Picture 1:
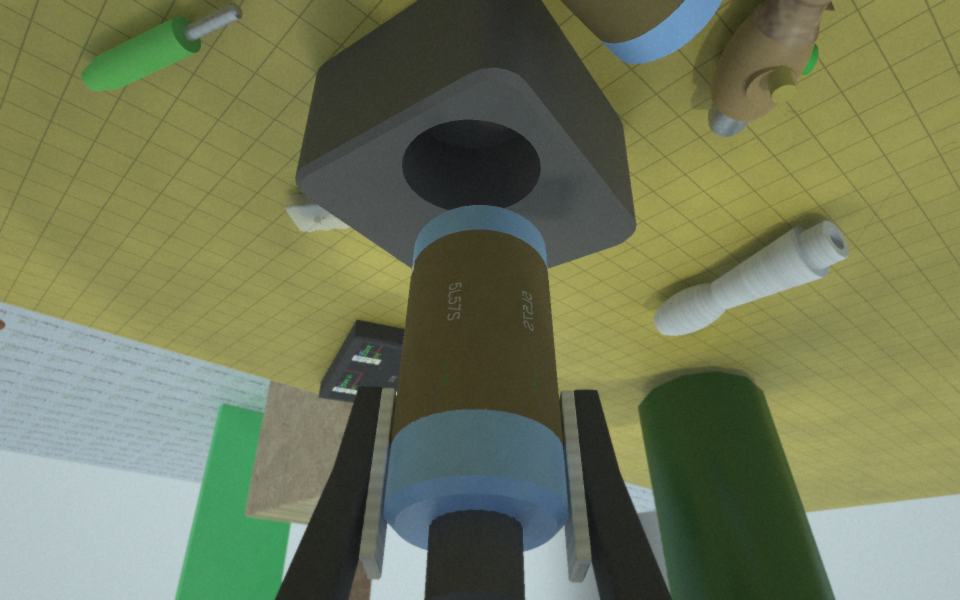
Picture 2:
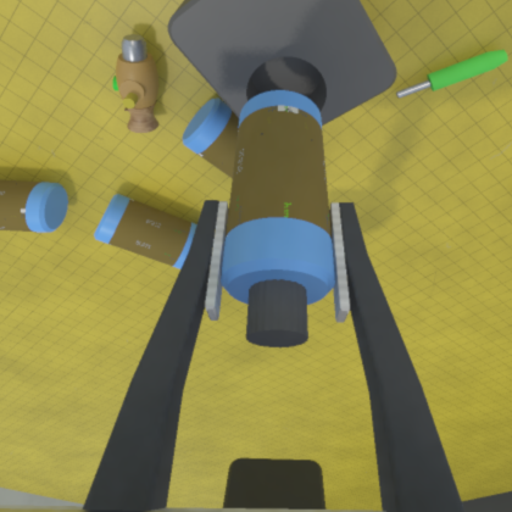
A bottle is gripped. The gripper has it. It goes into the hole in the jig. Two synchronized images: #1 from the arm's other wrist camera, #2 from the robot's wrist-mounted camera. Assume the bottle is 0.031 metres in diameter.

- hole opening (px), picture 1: (471,171)
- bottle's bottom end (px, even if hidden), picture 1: (480,250)
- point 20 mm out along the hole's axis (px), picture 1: (469,235)
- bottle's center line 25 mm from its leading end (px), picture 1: (478,332)
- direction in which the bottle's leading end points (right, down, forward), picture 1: [0.01, -0.75, 0.67]
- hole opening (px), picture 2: (286,94)
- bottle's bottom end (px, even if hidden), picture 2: (280,118)
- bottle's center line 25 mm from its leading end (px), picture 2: (279,169)
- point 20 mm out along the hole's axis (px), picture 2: (286,118)
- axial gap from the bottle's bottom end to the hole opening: 22.8 mm
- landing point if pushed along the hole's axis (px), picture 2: (280,90)
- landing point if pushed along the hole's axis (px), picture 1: (481,176)
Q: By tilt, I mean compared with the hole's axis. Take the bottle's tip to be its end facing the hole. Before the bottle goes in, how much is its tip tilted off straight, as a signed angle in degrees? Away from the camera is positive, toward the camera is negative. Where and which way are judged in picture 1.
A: +13°
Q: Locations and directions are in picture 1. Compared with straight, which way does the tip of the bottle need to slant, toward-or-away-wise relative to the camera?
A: Toward the camera
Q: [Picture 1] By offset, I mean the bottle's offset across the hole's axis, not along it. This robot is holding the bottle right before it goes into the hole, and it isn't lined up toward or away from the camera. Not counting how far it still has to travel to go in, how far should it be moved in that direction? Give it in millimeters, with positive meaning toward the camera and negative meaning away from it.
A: +1.9 mm
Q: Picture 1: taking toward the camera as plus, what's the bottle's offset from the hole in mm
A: -1.9 mm
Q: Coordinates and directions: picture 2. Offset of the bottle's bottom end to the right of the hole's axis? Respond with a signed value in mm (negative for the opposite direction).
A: -2.5
